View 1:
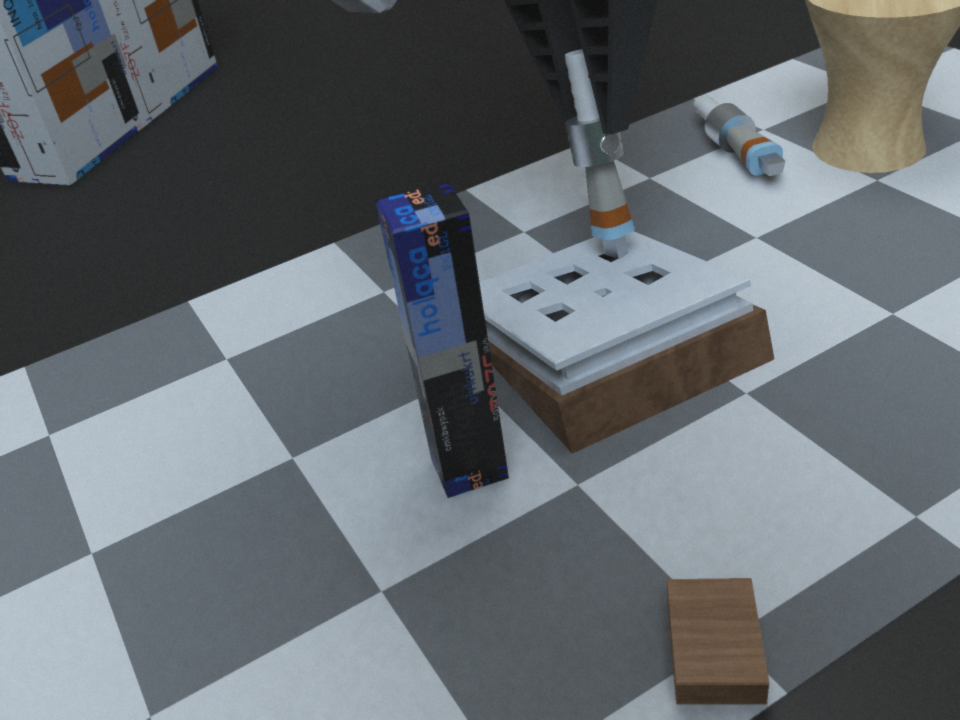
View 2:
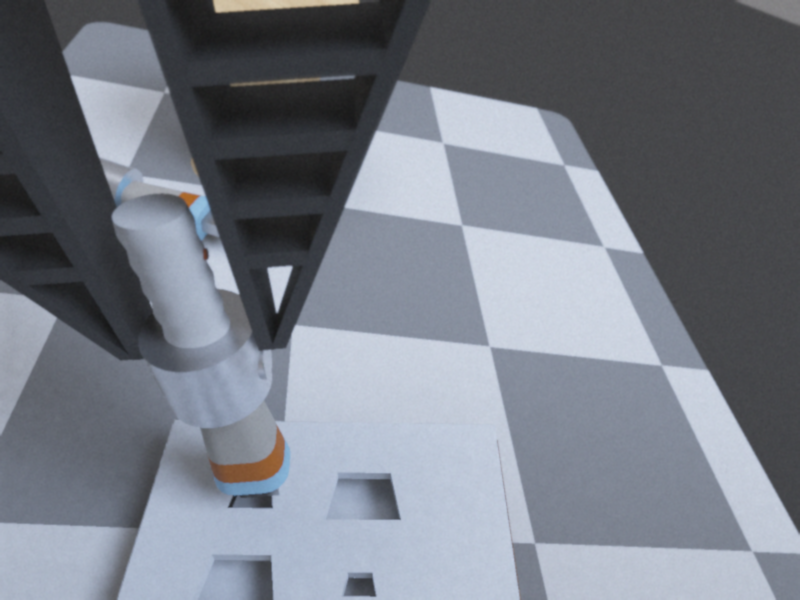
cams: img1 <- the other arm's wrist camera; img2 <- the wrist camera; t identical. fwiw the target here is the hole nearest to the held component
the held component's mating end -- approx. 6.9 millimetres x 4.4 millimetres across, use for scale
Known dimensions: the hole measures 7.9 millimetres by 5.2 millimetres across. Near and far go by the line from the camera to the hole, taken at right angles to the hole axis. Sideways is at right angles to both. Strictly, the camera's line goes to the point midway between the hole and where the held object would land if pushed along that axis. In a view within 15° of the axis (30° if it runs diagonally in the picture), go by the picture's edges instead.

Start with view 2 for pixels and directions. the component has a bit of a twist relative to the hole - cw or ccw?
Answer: ccw

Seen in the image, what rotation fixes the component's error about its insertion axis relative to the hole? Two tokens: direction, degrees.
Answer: clockwise 4

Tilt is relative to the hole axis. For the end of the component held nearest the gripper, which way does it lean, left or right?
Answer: left

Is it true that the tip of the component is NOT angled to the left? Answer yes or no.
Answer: yes

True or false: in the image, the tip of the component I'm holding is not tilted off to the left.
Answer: True

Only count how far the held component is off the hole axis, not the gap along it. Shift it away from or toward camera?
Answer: Toward

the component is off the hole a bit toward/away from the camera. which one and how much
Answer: away, 0.8 mm

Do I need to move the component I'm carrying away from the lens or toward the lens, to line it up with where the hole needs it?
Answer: I need to move it toward the lens.

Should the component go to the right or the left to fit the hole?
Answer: It should go to the left.
